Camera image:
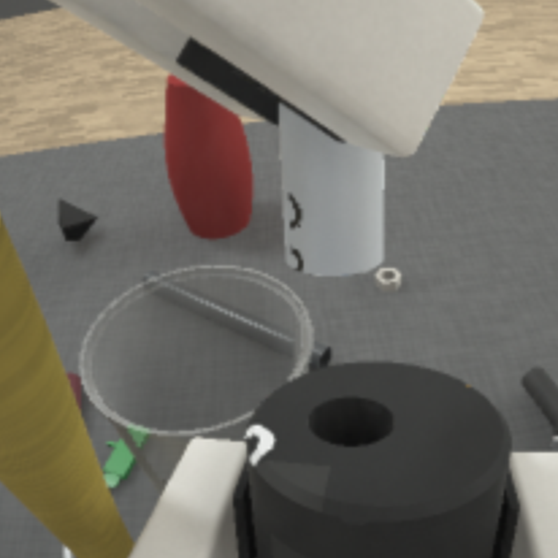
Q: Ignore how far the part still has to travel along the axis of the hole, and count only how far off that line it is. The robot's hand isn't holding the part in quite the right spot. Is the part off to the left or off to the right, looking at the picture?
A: It's off to the left.

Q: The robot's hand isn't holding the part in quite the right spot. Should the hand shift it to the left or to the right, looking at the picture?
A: It should shift it to the right.

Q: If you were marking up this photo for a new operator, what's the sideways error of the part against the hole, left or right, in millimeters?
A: Left, 2.7 mm

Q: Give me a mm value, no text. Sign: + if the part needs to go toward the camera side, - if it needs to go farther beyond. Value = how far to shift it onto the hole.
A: -2.1
